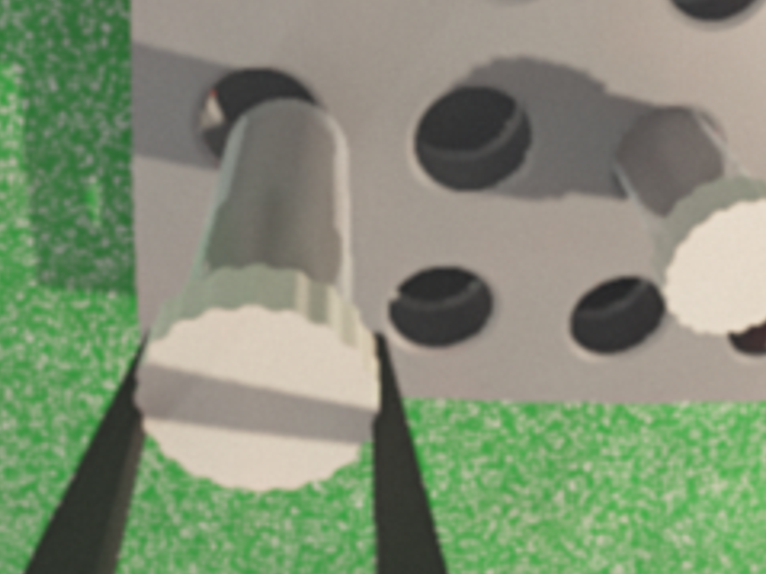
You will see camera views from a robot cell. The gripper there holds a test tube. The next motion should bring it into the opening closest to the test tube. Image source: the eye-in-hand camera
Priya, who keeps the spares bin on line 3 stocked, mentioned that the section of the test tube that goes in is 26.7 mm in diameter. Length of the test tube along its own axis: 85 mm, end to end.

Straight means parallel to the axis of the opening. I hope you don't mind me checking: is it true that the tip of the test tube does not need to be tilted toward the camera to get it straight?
No
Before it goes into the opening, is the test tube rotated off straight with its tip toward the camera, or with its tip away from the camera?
It's rotated with its tip away from the camera.
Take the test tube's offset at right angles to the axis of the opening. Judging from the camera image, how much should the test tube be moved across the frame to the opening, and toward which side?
7.2 mm toward the left
